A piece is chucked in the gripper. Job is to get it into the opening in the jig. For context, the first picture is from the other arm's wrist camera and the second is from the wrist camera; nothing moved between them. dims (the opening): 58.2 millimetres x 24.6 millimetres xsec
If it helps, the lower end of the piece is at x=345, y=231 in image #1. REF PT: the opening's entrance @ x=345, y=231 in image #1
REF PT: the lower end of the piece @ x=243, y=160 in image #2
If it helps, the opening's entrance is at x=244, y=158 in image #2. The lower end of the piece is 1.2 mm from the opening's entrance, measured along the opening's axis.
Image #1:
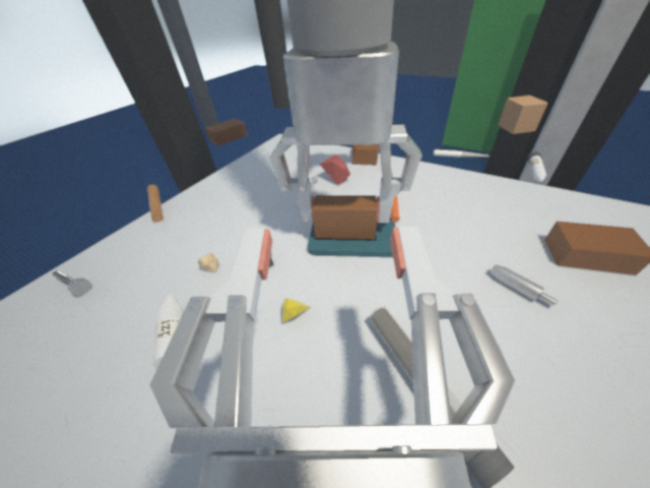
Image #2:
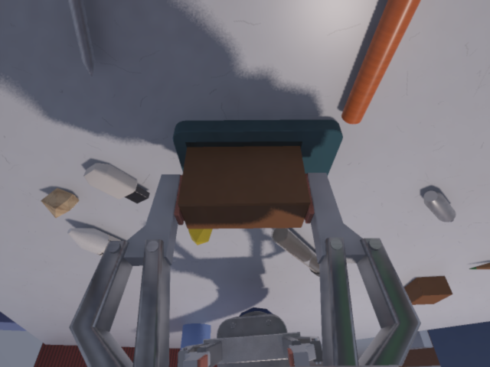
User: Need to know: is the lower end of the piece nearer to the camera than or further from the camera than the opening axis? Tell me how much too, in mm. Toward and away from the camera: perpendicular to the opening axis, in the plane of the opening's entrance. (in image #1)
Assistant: nearer, 1 mm
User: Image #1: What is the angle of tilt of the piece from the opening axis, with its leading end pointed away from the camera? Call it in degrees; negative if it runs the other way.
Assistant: 0
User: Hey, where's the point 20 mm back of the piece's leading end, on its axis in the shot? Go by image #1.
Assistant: x=345, y=214
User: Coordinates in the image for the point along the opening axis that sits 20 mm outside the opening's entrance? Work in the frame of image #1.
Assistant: x=345, y=215
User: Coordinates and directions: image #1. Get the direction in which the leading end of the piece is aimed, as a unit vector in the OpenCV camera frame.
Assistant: [0.05, 0.74, 0.67]
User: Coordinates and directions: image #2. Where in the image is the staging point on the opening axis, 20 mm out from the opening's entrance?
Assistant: x=244, y=188
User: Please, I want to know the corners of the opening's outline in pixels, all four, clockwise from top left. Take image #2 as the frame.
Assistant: x=185, y=142, x=302, y=141, x=295, y=172, x=193, y=172
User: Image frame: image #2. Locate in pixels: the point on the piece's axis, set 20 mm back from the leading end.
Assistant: x=244, y=191
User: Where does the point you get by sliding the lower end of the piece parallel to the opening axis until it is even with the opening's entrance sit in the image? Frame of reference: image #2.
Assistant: x=243, y=158
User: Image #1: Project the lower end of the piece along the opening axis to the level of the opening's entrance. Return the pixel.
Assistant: x=345, y=232
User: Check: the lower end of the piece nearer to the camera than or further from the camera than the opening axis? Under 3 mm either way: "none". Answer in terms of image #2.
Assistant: none
